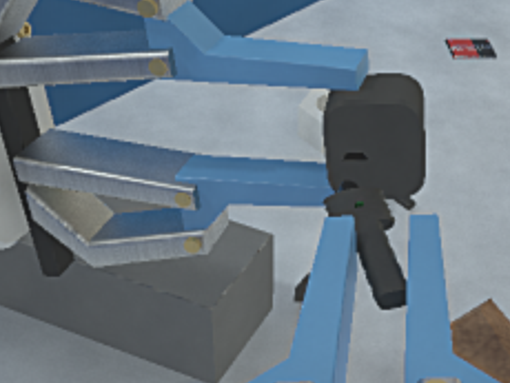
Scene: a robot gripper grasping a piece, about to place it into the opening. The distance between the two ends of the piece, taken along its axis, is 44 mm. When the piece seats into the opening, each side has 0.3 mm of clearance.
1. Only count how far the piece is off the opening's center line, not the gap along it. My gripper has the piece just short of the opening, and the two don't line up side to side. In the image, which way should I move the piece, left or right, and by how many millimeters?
Right, 1.0 mm
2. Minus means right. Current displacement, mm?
1.0 mm
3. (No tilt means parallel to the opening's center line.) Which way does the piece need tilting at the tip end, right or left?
Right
